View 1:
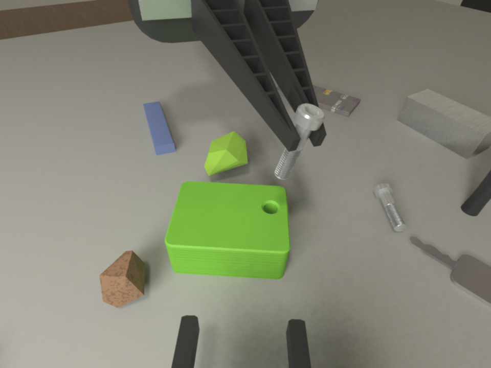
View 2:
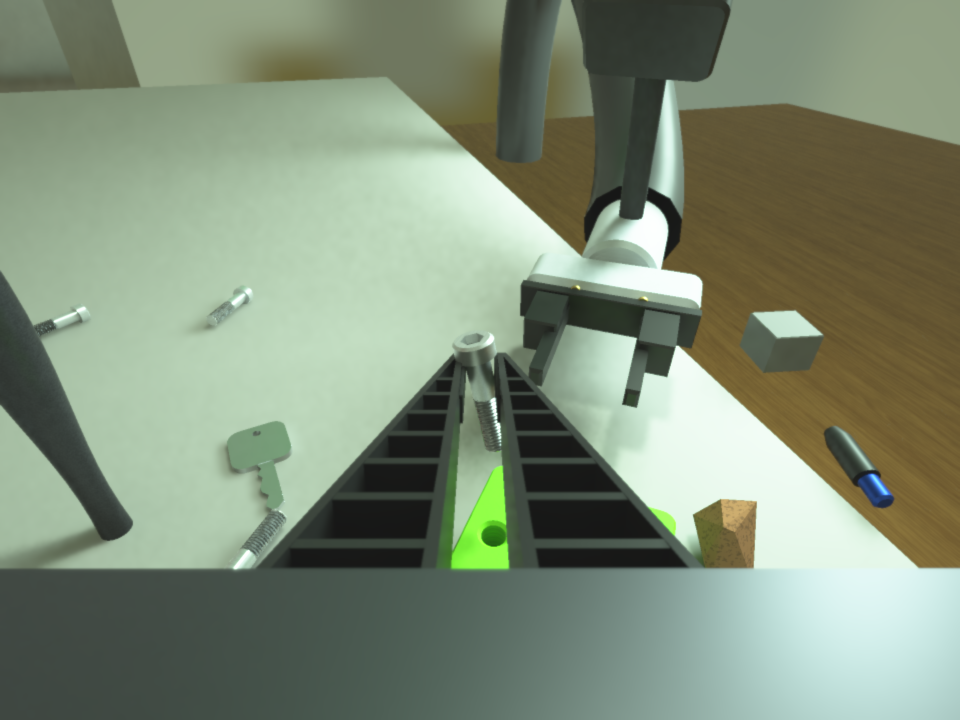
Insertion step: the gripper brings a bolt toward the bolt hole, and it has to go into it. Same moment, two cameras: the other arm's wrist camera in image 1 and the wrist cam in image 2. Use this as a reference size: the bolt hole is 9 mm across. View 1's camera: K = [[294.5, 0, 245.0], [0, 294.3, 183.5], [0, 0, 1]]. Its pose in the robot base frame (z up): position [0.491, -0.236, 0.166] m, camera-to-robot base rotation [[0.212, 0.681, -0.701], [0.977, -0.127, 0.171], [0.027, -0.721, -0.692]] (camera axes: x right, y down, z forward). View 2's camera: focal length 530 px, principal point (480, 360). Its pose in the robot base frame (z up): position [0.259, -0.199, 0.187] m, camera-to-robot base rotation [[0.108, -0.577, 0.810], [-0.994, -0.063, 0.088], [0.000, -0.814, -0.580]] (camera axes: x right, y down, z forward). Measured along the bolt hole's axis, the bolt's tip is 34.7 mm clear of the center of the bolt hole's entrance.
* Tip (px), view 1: (281, 174)
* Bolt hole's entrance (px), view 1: (270, 207)
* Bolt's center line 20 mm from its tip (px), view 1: (295, 145)
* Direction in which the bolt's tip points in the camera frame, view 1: [-0.25, 0.67, 0.70]
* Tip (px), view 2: (496, 445)
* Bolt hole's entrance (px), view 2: (493, 533)
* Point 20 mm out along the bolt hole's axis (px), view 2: (494, 495)
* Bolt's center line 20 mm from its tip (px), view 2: (485, 394)
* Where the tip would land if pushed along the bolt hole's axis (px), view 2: (494, 514)
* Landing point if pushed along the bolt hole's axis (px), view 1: (274, 217)
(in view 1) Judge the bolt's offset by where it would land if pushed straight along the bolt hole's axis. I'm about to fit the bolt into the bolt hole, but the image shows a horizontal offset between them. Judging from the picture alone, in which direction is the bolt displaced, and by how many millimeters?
Right, 3.4 mm.
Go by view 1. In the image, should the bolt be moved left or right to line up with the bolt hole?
Left
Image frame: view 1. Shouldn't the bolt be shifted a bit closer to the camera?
No
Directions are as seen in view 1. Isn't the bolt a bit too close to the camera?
Yes
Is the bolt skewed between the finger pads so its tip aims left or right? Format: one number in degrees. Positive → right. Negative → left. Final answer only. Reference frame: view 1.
-11
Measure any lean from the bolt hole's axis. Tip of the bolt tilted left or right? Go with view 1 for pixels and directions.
Left
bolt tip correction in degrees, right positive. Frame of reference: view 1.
13
